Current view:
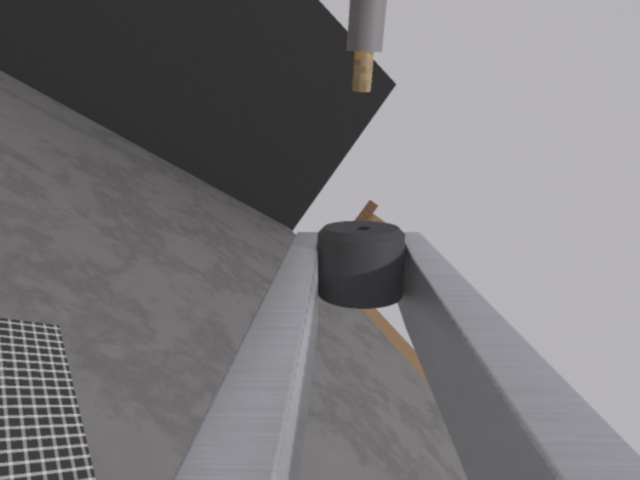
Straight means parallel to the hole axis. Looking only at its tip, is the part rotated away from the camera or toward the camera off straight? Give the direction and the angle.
Away from the camera, 12°
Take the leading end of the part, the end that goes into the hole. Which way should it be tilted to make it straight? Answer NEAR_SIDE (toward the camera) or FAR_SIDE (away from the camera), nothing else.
NEAR_SIDE
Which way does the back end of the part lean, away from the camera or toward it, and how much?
Toward the camera, 12 degrees.
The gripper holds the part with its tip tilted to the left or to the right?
The tip is tilted to the left.
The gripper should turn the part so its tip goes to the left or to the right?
So the tip goes to the right.
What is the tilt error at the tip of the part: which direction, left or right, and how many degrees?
Left, 4°
